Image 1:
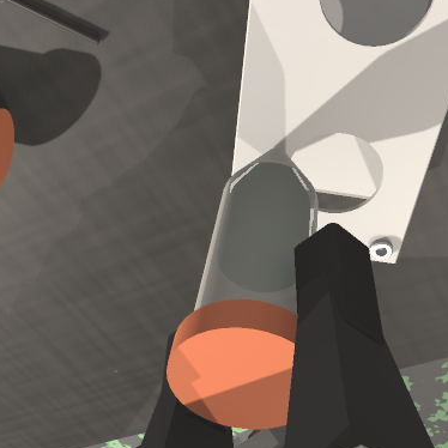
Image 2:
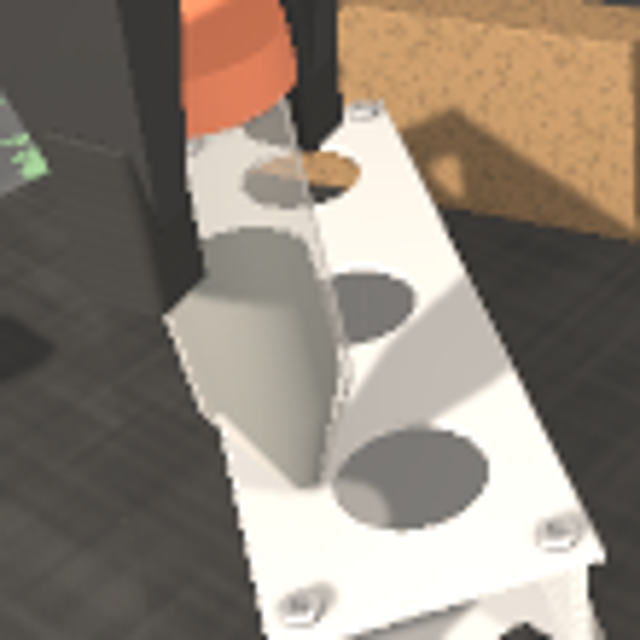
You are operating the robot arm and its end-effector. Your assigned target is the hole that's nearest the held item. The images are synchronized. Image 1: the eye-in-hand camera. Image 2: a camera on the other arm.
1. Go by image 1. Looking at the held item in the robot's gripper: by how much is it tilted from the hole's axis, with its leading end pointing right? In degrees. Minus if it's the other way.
0

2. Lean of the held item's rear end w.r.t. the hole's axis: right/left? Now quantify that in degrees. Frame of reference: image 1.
0 degrees

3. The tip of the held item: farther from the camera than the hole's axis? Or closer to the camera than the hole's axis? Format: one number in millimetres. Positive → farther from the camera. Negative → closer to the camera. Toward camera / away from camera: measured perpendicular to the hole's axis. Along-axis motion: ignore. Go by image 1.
-5
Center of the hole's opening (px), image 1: [335, 175]
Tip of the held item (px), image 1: [276, 157]
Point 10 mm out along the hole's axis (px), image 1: [335, 197]
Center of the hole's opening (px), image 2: [411, 473]
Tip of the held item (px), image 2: [306, 480]
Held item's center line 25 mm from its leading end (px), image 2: [267, 355]
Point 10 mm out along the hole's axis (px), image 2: [401, 426]
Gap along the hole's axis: 1 mm
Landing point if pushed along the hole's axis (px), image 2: [307, 486]
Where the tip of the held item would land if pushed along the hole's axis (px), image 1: [276, 155]

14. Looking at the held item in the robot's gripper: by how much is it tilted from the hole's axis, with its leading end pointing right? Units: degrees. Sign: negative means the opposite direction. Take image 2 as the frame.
0
